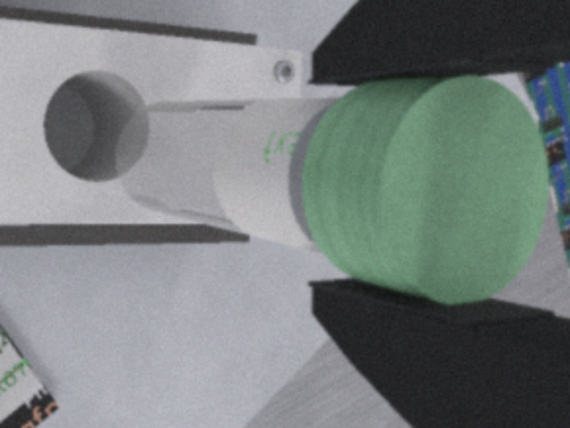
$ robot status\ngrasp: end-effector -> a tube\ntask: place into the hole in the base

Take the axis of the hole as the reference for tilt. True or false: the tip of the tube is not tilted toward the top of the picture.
False

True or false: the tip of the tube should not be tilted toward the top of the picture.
True

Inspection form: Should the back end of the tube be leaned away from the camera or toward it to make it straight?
The back end should be leaned 2° toward the camera.

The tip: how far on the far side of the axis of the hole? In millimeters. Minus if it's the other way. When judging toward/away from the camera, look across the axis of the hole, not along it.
9
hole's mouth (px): [98, 126]
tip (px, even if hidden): [164, 156]
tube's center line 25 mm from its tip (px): [229, 163]
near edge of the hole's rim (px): [43, 125]
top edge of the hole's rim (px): [98, 70]
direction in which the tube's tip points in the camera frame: [-0.48, -0.05, 0.88]
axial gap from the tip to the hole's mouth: 13 mm
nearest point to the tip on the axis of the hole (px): [121, 125]
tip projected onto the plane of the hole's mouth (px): [139, 155]
